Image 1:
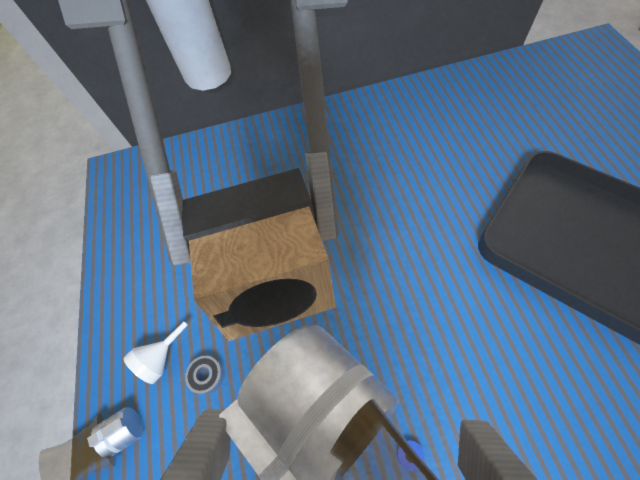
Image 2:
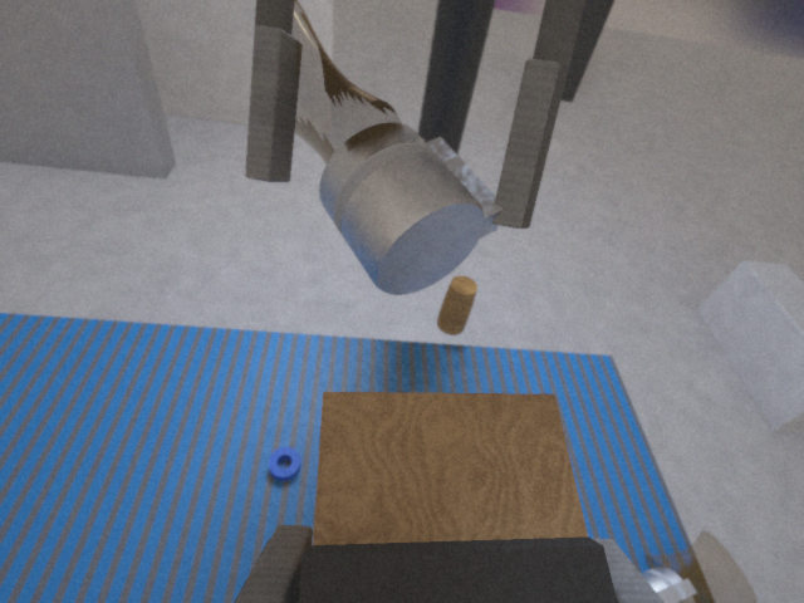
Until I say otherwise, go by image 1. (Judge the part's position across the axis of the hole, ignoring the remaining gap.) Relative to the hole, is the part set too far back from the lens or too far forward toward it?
Too far forward toward the lens, 23.2 mm.

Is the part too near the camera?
Yes

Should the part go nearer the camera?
No

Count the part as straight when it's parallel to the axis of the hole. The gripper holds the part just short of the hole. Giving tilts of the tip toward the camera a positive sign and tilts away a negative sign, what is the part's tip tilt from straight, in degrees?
-2°

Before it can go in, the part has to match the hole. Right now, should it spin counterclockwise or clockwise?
counterclockwise

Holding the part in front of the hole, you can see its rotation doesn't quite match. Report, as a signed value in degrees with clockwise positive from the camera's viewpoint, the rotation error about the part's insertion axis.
+8 degrees

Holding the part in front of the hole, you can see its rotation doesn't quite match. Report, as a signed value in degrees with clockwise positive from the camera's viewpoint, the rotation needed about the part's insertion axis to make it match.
-8 degrees

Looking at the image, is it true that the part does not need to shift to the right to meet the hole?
No

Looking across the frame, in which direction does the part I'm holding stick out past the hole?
To the left.

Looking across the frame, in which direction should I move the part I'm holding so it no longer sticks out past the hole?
To the right.

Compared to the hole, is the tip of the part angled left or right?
Left.

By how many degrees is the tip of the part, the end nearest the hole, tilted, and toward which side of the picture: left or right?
28° to the left

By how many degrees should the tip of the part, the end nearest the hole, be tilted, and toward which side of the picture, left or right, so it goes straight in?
28° to the right
